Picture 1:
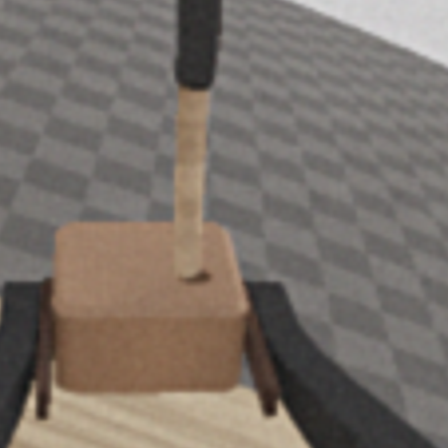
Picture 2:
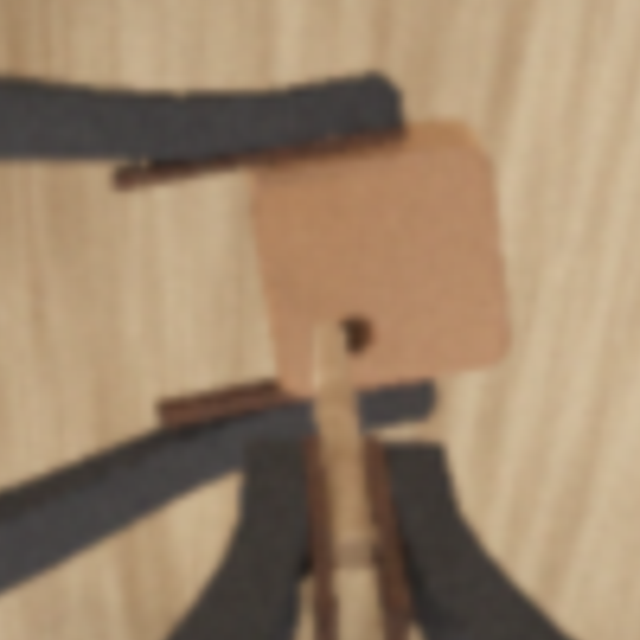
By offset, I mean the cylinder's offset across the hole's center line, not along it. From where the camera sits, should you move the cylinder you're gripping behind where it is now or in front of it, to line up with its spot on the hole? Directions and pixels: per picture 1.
Behind
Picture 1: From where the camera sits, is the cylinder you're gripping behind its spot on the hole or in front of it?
In front
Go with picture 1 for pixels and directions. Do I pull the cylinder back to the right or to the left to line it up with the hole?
right
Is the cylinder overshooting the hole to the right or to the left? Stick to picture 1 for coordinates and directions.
left
